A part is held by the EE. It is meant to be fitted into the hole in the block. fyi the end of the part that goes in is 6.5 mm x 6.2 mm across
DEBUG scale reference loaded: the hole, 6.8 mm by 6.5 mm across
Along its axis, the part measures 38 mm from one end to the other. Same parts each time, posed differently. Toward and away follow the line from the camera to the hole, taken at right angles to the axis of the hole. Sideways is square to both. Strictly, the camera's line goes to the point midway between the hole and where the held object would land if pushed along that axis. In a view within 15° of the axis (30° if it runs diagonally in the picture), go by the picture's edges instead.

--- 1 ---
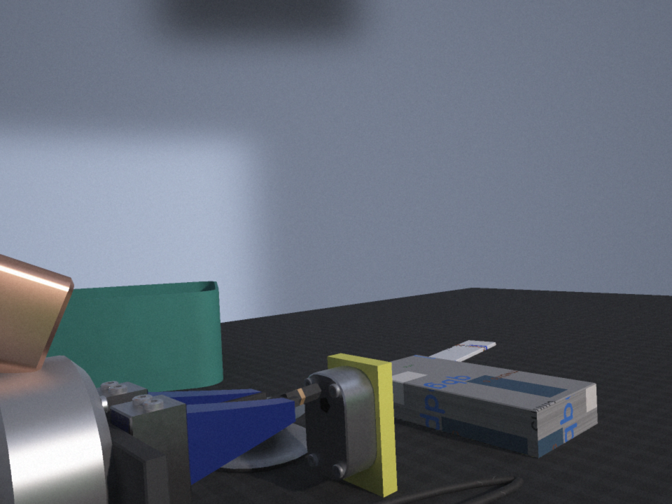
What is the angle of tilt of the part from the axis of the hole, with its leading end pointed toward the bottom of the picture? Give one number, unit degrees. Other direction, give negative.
-3.6
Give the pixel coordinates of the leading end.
[317, 389]
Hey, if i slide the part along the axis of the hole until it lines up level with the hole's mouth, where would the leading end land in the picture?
[323, 388]

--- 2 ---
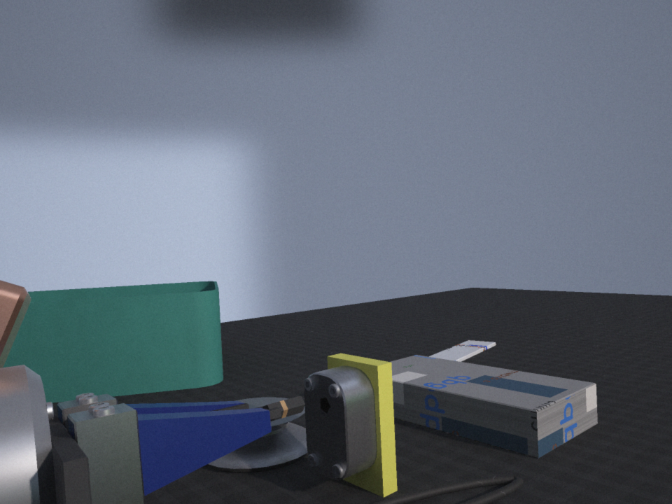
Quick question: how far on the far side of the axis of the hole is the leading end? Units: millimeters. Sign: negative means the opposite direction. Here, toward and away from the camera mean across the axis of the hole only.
-2
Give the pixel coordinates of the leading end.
[301, 403]
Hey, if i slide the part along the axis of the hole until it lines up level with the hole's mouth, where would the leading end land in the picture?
[324, 396]

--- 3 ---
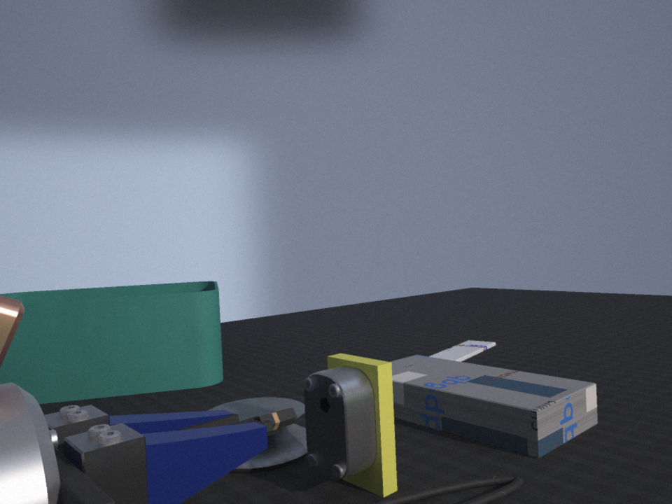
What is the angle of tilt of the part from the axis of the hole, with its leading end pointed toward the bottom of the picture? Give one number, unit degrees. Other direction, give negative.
0.0
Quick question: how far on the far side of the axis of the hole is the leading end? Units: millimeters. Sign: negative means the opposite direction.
0
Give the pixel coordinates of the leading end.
[292, 414]
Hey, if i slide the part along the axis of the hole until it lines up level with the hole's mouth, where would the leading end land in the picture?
[324, 405]

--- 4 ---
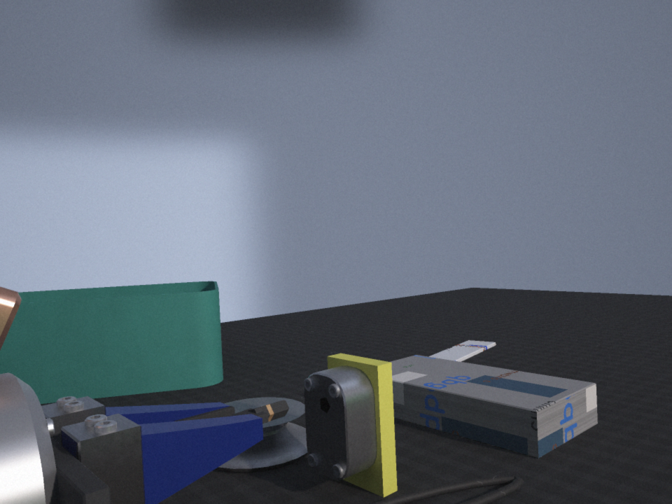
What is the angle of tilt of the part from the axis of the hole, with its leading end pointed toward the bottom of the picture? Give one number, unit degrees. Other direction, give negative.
-1.2
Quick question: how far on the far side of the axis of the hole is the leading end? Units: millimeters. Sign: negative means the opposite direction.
4
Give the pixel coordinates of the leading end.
[284, 407]
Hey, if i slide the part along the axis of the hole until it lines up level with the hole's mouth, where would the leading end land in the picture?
[317, 397]

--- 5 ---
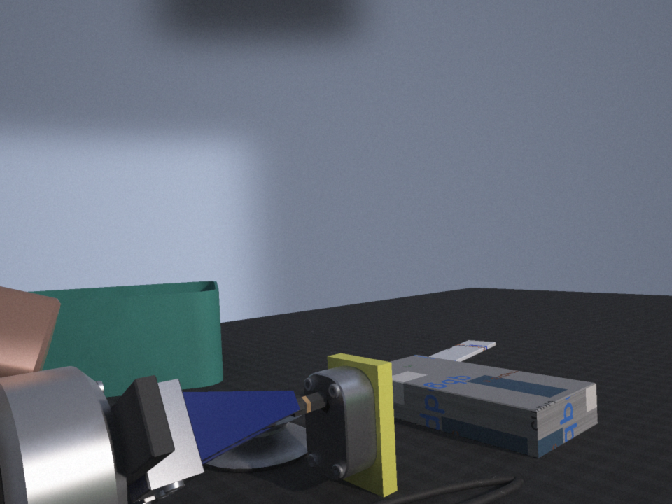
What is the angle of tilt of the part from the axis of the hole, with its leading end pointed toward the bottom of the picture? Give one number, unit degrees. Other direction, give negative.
-1.8
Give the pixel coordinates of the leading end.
[323, 398]
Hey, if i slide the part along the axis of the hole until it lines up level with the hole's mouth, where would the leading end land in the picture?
[324, 398]
